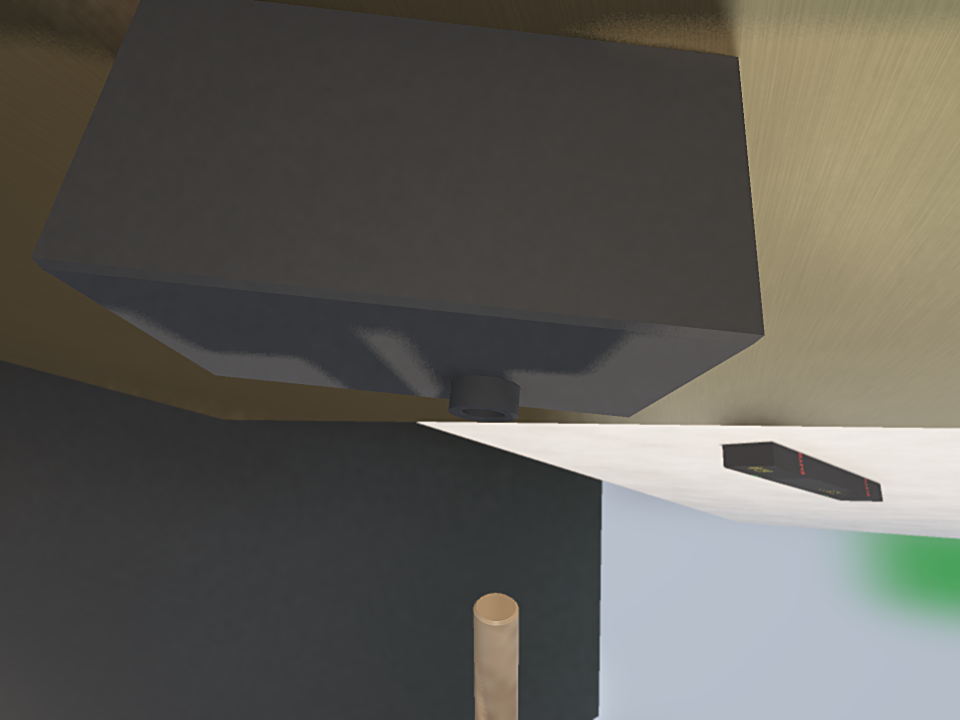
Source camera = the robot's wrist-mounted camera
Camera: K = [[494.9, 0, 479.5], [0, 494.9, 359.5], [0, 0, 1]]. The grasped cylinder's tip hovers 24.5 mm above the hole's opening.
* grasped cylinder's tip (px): [496, 606]
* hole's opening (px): [483, 414]
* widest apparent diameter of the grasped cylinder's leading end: 45 px
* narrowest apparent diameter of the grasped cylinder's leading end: 32 px
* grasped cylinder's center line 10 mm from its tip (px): [496, 672]
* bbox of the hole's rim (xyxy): [461, 409, 504, 419]
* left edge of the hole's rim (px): [461, 412]
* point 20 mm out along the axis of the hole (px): [469, 565]
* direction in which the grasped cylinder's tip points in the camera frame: [-0.01, -0.98, -0.21]
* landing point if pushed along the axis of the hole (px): [510, 416]
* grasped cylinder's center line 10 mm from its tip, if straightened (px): [489, 697]

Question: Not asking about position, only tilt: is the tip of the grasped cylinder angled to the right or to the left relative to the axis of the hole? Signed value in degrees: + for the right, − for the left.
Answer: -5

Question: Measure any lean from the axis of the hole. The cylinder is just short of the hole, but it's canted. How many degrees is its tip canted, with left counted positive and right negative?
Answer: +5°

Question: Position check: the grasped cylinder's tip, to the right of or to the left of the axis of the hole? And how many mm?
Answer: 3.9 mm right

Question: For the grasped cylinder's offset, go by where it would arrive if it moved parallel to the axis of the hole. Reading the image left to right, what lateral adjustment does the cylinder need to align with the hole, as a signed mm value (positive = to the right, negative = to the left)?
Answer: -3.9 mm

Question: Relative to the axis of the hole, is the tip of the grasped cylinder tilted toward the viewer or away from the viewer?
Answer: toward

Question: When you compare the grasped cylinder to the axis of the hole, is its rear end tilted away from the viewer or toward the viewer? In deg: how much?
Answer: 31 degrees away
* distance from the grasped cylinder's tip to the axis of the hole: 3.9 mm
